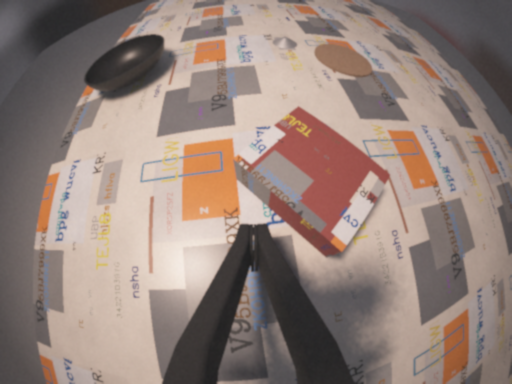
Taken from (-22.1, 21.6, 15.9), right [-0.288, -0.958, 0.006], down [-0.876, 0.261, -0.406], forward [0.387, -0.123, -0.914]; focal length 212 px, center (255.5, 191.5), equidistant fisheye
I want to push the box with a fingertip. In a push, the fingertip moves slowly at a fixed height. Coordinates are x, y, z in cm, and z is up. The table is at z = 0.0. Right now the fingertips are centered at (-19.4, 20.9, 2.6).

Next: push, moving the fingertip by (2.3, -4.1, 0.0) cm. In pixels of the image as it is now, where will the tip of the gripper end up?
(300, 189)

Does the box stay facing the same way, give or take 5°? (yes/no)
yes

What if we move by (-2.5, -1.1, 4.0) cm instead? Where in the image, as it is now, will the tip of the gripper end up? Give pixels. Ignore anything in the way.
(292, 263)
